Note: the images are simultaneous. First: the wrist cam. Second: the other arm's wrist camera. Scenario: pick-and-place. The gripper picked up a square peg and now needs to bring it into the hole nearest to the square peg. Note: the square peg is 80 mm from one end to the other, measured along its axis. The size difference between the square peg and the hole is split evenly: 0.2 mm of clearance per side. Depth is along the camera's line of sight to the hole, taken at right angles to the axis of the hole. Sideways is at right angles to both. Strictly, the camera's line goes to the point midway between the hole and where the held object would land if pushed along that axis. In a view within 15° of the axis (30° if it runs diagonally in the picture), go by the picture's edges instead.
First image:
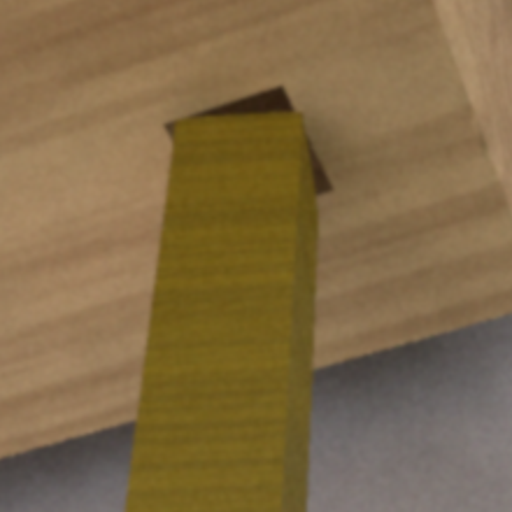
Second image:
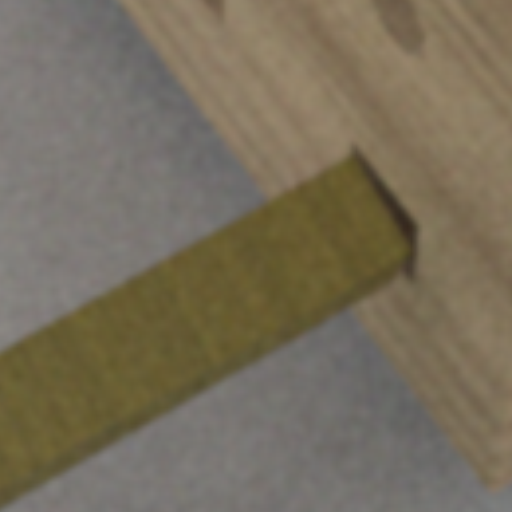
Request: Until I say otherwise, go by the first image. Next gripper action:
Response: Twist the square peg 16° anticlockwise, as seen from its tail end. Then push it straight in.
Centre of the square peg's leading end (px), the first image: (249, 168)
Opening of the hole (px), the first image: (250, 158)
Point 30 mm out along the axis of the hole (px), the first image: (234, 386)
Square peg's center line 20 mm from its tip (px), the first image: (237, 318)
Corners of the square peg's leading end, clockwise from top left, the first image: (175, 118), (302, 111), (319, 215), (200, 222)
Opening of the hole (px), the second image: (382, 213)
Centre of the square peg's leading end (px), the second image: (371, 219)
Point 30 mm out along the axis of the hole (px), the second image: (125, 362)
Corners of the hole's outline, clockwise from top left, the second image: (351, 139), (419, 225), (414, 286), (348, 201)
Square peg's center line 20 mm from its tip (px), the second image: (200, 317)
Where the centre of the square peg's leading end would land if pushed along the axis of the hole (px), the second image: (382, 213)
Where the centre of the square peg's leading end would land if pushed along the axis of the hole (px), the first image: (250, 160)
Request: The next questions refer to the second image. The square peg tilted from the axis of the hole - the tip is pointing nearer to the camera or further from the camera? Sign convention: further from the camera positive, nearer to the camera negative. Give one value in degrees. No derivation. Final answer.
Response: -1
